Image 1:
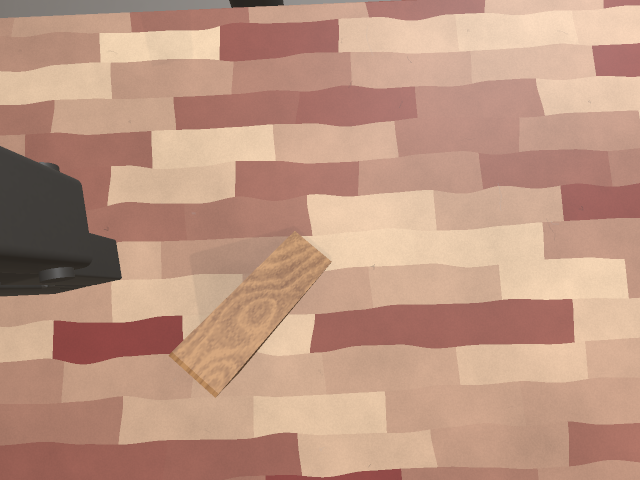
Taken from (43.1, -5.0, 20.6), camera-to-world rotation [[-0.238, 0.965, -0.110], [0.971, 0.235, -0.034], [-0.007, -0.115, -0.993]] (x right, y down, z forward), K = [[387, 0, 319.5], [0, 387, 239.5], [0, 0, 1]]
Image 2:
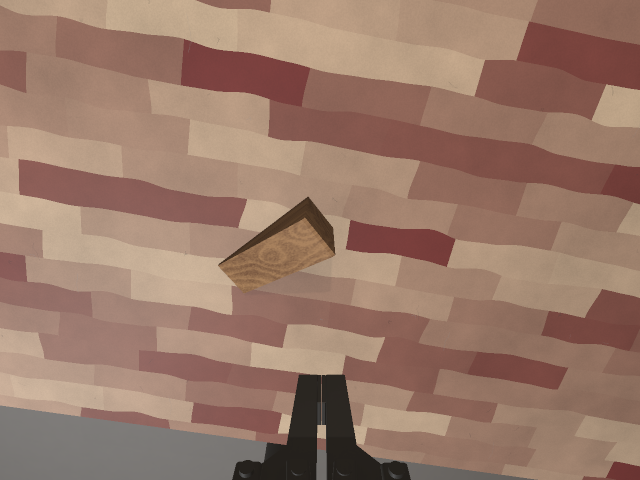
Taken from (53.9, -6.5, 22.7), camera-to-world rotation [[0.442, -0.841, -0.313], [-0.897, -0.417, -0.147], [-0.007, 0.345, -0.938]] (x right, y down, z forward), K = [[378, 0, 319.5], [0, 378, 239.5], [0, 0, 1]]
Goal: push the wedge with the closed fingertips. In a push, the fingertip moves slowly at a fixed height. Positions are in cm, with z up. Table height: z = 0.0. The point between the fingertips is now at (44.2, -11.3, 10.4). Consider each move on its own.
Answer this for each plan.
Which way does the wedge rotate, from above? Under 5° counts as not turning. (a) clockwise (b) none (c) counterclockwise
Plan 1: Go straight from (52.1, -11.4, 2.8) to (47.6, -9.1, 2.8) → b
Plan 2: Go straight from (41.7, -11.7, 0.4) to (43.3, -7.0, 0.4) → a
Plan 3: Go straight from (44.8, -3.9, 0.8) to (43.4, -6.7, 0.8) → c
